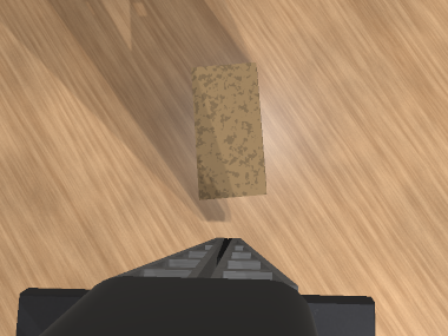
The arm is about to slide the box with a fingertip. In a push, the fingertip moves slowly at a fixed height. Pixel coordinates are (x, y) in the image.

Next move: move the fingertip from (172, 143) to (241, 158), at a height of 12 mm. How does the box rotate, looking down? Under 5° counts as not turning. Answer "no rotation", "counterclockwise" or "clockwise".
counterclockwise
